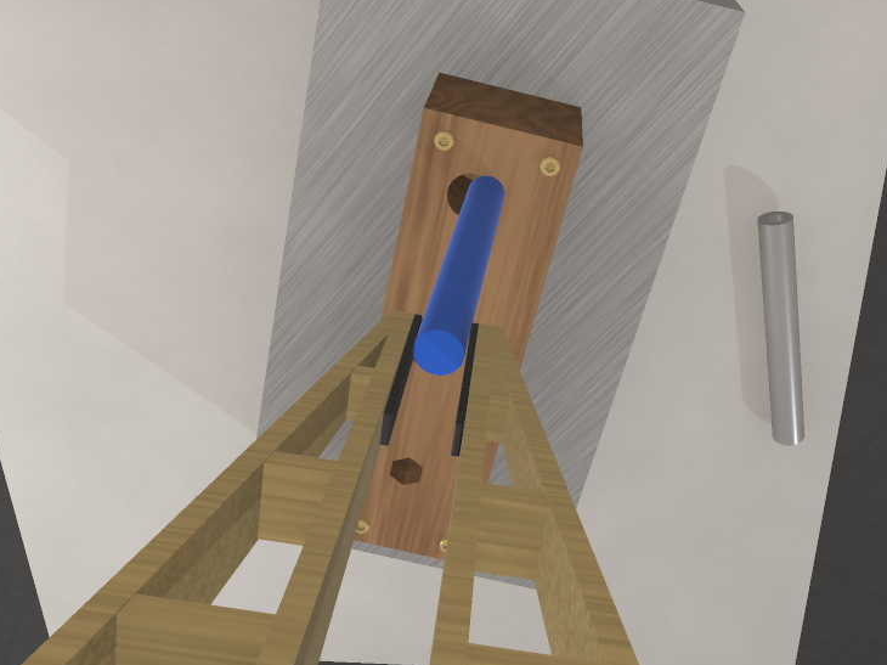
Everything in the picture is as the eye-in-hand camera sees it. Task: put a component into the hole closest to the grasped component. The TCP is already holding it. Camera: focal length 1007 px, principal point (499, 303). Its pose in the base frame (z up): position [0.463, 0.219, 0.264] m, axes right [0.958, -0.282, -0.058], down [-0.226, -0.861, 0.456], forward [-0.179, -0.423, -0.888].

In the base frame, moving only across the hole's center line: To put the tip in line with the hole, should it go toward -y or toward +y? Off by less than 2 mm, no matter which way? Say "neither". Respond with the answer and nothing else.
neither

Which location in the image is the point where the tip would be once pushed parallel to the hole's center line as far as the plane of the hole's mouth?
(486, 190)

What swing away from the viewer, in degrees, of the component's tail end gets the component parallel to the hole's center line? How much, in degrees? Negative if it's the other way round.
0

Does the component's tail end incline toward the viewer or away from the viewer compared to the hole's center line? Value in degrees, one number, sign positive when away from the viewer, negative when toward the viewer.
0

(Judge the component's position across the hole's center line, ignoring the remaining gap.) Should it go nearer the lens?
No

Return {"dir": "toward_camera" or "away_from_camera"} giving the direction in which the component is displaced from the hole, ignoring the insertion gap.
{"dir": "toward_camera"}

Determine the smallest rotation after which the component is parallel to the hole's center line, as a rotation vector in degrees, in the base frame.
[1, 2, 0]

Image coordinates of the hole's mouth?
(471, 196)

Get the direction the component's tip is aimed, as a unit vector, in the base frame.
[0.03, -0.02, -1.00]

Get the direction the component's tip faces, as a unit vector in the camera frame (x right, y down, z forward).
[0.09, -0.45, 0.89]

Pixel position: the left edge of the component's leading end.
(468, 189)

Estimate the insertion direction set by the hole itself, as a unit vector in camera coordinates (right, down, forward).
[0.06, -0.46, 0.89]

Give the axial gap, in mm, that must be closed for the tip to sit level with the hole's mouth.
1 mm

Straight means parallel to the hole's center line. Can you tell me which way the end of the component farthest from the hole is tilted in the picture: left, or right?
Left

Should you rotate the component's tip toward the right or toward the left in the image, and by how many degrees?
Toward the left, 2°

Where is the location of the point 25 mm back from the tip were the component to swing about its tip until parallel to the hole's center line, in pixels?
(477, 241)

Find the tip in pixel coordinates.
(486, 193)
